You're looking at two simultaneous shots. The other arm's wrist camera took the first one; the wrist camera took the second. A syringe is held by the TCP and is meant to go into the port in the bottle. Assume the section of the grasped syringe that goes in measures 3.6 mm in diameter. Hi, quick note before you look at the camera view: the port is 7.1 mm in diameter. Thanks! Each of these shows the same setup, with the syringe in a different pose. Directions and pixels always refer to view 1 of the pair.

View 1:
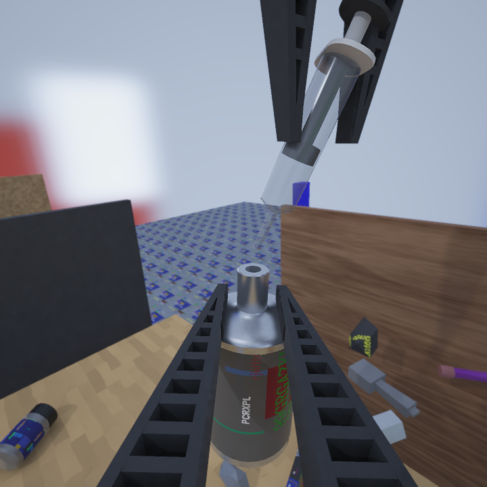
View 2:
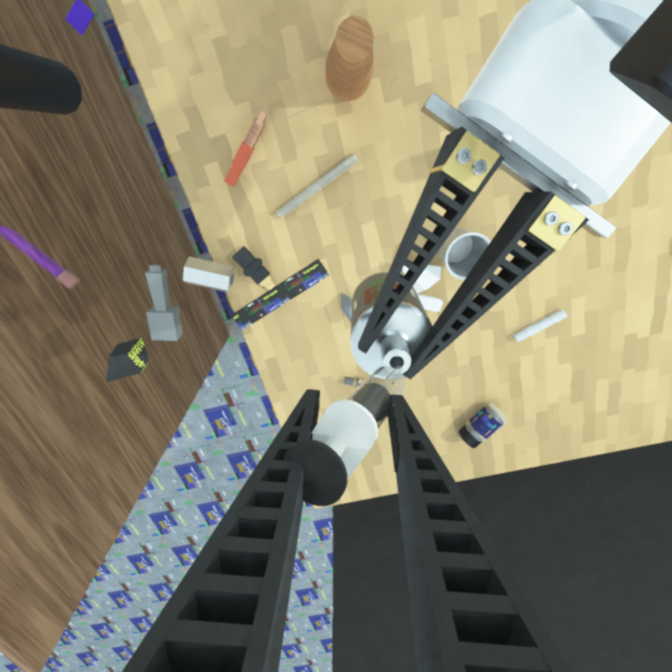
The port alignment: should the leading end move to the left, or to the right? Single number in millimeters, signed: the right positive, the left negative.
-0.9
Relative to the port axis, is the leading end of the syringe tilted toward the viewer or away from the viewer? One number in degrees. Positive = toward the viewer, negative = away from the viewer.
3.6
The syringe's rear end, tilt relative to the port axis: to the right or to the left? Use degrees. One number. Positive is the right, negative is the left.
21.8
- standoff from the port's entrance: 9.9 mm

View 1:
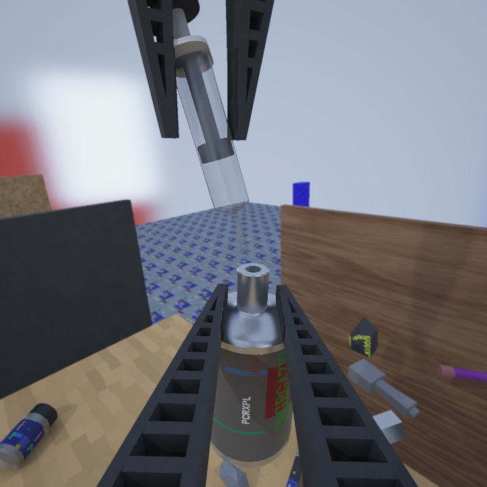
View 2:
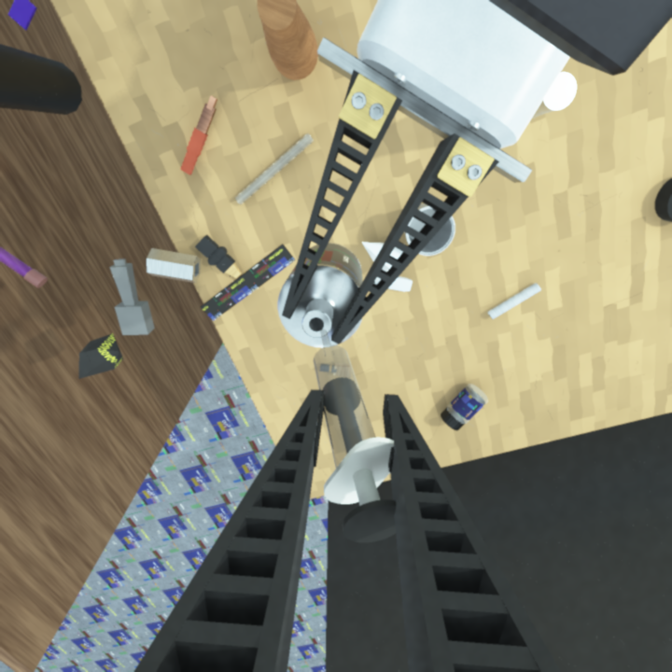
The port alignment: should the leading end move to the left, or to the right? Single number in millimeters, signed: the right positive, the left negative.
3.4
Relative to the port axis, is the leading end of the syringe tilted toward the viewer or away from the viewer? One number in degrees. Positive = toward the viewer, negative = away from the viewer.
4.0
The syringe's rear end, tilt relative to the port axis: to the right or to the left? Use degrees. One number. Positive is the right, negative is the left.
-17.2
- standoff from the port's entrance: 8.5 mm

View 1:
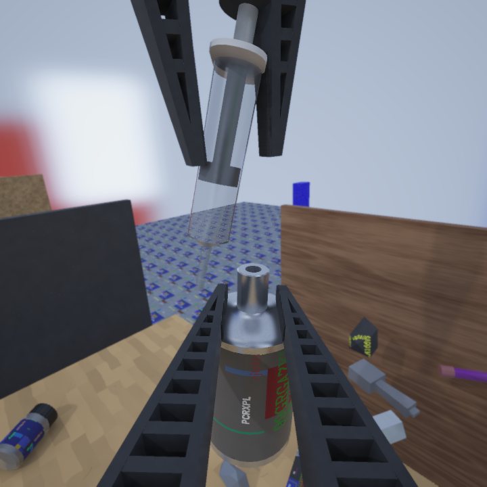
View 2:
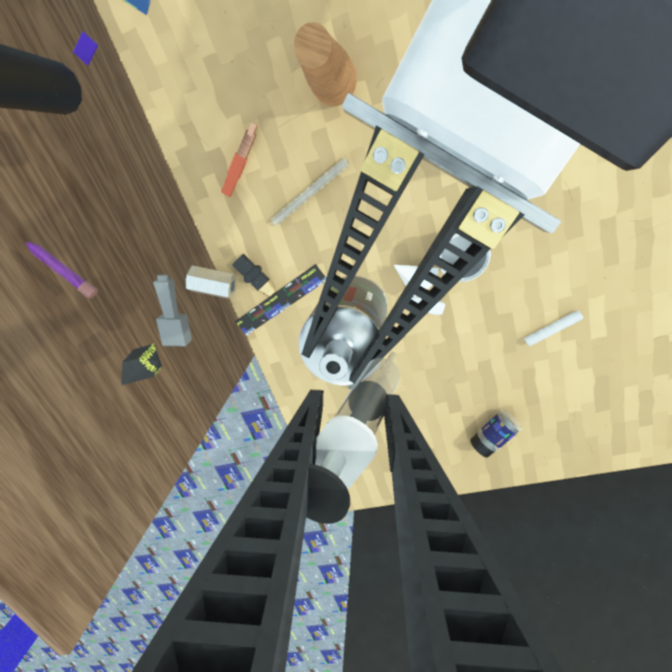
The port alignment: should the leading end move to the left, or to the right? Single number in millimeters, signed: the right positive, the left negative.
21.1
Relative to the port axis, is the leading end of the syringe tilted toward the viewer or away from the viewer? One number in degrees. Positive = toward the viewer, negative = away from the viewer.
4.2
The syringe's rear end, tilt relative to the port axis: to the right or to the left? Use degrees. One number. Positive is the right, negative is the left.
10.5
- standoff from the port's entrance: 0.6 mm

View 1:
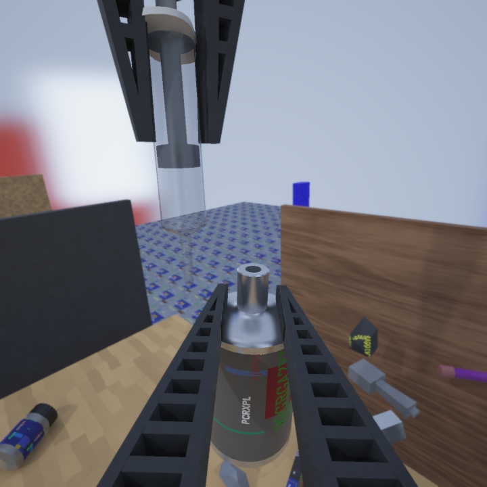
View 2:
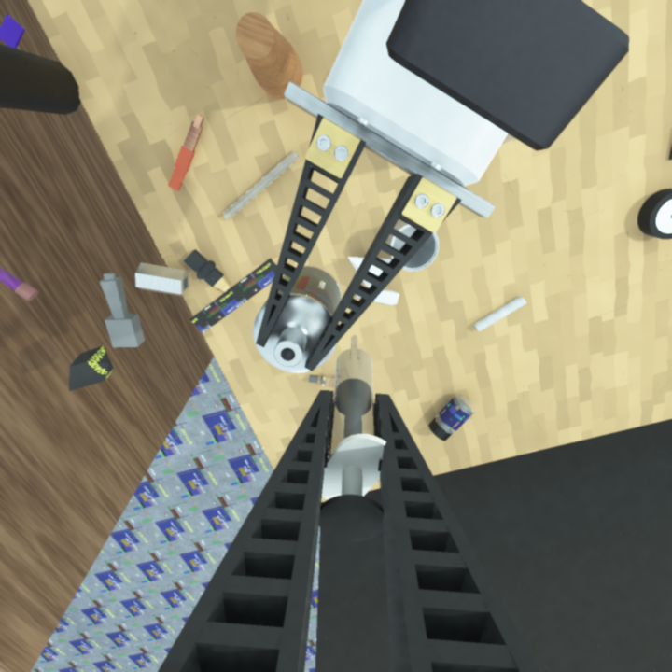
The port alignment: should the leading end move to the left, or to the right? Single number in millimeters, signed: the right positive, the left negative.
24.1
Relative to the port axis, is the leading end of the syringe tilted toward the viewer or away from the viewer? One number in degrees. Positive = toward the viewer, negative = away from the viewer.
7.2
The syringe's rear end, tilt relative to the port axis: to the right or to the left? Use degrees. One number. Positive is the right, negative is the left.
-2.9
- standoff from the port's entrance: 5.2 mm
